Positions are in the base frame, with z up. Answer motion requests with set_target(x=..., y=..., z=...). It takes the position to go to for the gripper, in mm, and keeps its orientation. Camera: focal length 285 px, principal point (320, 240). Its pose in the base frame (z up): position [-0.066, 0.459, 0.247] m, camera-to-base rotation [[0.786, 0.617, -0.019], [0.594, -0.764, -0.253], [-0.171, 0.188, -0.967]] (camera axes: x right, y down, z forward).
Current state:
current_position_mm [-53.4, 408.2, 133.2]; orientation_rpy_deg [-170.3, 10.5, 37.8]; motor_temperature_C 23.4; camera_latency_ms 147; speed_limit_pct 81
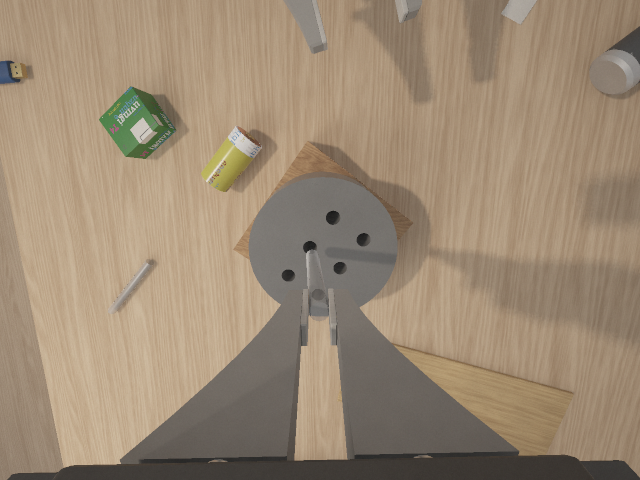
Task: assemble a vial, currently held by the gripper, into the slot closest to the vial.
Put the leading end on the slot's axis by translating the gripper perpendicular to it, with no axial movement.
set_target(x=-55.1, y=407.7, z=133.6)
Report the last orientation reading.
[-170.3, 10.5, 37.8]
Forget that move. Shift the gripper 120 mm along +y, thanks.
set_target(x=-53.4, y=528.2, z=133.2)
